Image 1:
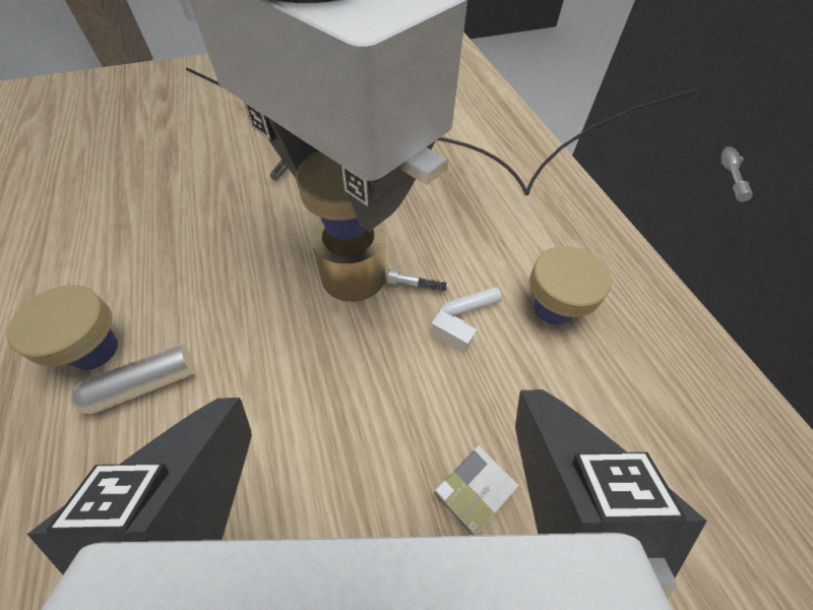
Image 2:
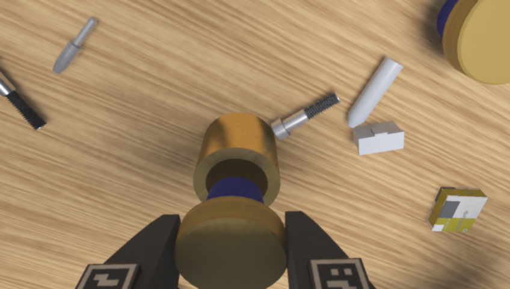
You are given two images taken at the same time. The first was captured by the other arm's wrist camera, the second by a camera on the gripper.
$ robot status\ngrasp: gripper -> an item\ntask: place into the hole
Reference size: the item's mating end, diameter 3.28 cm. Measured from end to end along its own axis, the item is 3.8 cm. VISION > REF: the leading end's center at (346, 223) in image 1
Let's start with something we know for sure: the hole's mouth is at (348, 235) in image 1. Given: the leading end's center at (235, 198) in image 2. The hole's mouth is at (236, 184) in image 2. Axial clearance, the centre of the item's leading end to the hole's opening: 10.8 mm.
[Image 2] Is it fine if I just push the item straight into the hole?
Yes. It's lined up and straight, so push it straight in.
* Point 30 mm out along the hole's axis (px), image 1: (343, 199)
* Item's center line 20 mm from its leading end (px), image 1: (342, 198)
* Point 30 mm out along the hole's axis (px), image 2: (233, 226)
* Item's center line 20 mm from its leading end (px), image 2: (233, 227)
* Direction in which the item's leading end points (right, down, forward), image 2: [0.00, -0.51, 0.86]
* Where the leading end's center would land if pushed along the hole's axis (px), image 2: (236, 184)
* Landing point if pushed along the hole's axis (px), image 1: (348, 235)
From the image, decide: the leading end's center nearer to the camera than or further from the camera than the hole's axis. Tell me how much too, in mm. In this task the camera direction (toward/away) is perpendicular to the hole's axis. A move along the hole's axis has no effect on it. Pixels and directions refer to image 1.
0.1 mm further
